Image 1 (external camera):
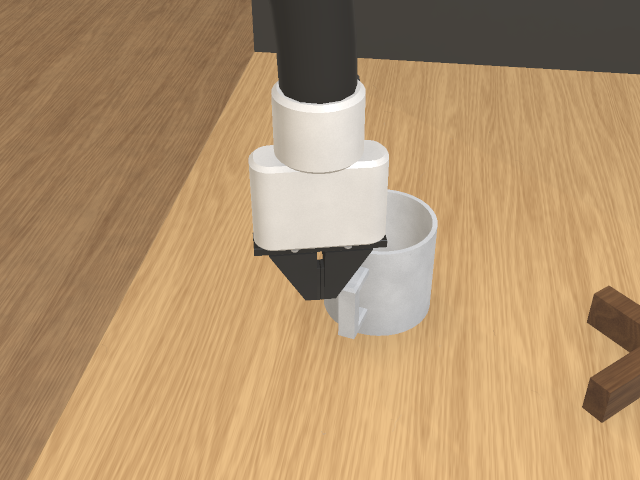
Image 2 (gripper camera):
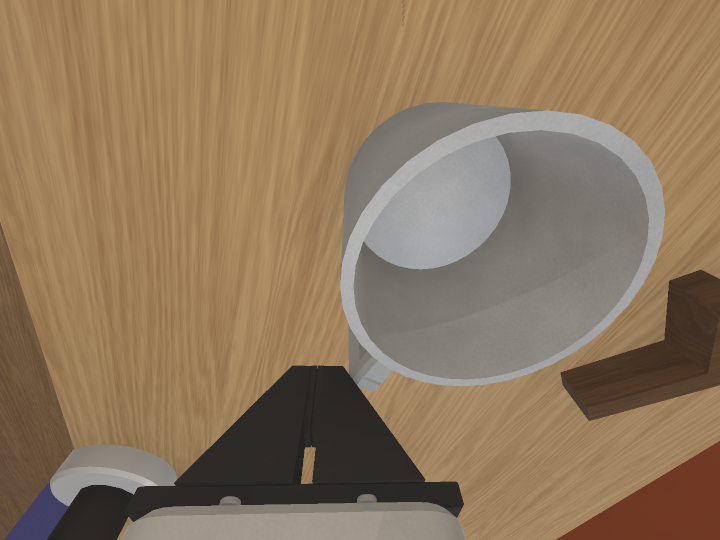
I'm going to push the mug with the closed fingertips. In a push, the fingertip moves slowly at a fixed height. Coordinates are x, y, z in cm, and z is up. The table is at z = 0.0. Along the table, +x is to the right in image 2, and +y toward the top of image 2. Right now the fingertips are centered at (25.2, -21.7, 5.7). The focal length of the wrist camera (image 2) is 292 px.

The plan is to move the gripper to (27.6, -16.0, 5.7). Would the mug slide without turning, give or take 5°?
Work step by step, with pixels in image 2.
The push goes from (318, 372) to (381, 251).
In image 2, it goes mostly up.
The center of mass is at (437, 234). Projected to the push's height, it's at (458, 266).
The push's line passes left of the center of mass.
Pushing up, left of the center of mass, turns it clockwise.
Answer: No

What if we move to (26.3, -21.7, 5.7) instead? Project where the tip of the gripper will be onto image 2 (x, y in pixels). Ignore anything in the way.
(344, 372)

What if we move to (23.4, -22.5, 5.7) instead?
(277, 387)

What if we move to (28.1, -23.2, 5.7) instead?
(386, 394)

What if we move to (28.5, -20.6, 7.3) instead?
(403, 387)

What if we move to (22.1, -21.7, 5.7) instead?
(242, 374)

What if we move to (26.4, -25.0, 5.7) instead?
(348, 419)

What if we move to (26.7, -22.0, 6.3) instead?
(354, 389)

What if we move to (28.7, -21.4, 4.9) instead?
(398, 351)
